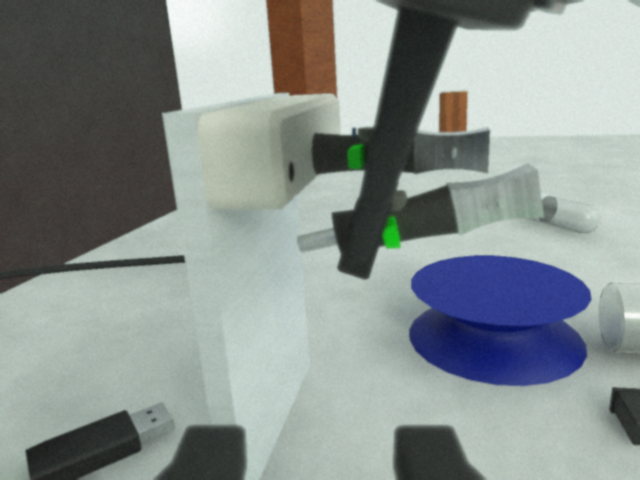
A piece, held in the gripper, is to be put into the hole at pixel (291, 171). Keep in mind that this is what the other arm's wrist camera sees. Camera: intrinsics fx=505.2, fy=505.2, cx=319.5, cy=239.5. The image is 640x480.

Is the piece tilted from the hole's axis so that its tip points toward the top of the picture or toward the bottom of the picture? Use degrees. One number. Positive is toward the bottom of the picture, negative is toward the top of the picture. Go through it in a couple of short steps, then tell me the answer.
Tip at (299, 244)
50 mm back along its center line: (516, 194)
If it were straight, that would be at (525, 248)
The difference has a component of 54.2 px toward the top of the picture
At about 4.62 px/mm, that's 54.2 / 4.62 = 11.7 mm
Its back end leans asin(11.7 / 50) = 14° that way, so its tip points toward the bottom of the picture
Answer: 14

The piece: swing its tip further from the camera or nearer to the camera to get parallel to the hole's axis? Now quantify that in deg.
Further, 5 degrees

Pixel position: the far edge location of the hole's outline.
(294, 172)

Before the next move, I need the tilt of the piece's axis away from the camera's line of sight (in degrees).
78 degrees

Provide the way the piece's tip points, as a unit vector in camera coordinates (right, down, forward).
[-0.96, 0.22, 0.16]

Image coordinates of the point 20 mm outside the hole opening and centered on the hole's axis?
(378, 170)

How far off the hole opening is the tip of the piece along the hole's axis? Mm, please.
1.1 mm

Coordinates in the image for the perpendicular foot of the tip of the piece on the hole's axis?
(296, 171)

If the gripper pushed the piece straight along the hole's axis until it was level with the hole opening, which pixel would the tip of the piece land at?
(294, 244)
